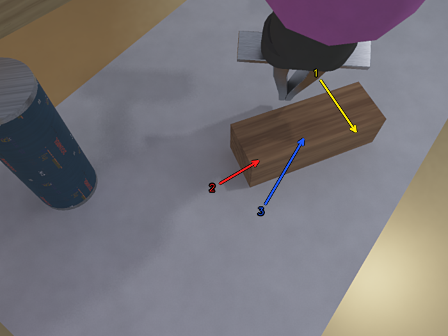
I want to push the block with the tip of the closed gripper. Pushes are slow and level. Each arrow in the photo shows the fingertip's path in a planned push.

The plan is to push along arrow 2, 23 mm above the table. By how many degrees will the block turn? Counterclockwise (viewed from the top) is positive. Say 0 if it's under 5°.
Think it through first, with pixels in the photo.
The push goes from (220, 183) to (257, 161).
In the photo, it goes mostly right.
The center of mass is at (305, 133).
The push's line passes through the center of mass.
Pushing right, through the center of mass, slides it with almost no turn.
Answer: 0
